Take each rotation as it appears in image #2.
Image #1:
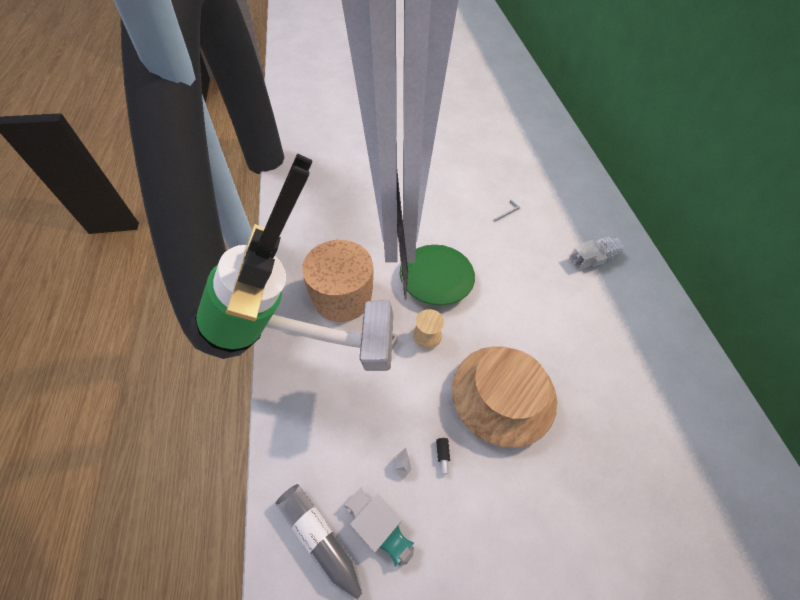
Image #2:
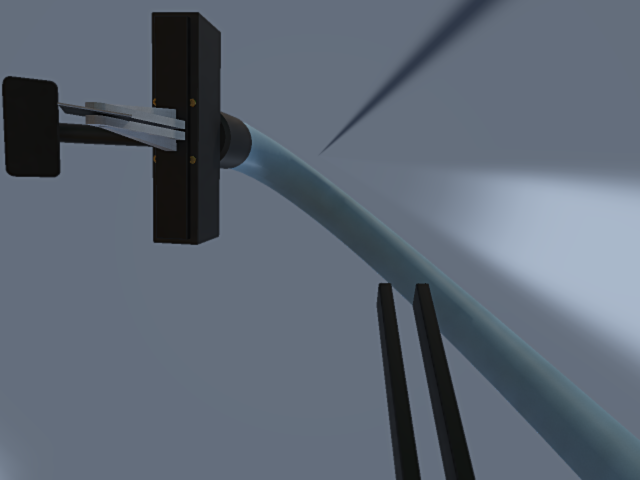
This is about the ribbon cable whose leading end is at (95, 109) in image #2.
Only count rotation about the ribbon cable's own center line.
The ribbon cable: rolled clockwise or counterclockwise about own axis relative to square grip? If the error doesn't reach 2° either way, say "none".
clockwise
